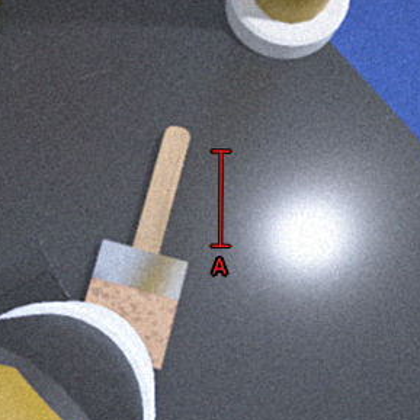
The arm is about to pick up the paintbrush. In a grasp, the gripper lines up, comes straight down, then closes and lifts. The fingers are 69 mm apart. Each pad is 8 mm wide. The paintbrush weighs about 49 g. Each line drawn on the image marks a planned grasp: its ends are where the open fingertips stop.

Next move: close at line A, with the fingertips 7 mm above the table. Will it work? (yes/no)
no
